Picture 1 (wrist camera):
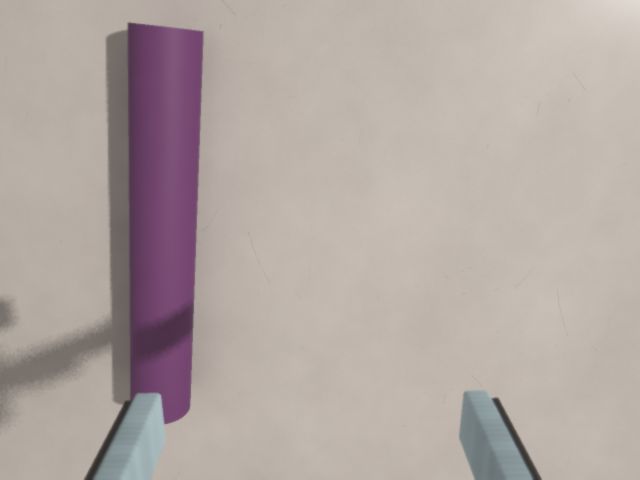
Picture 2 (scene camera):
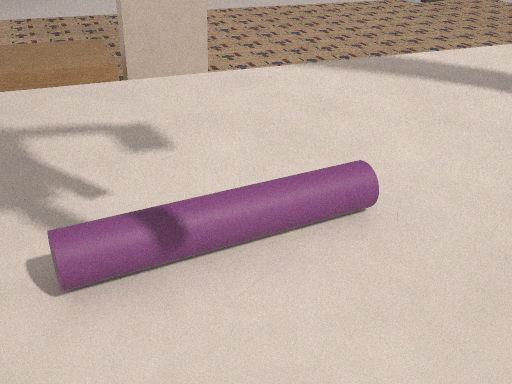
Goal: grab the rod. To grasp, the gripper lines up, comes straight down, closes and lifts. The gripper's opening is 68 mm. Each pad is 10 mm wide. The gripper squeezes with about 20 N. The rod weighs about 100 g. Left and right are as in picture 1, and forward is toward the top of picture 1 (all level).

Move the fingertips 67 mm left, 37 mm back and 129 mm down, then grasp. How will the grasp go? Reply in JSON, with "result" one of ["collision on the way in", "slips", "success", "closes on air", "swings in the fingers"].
{"result": "success"}

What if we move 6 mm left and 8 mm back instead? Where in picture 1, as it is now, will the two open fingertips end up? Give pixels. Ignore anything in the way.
(140, 446) and (430, 444)

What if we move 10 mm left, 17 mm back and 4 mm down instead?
(135, 466) and (411, 463)

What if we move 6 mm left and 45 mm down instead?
(181, 322) and (403, 321)

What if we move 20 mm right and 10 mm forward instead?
(247, 379) and (550, 377)

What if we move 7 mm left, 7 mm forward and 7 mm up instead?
(121, 408) and (440, 405)
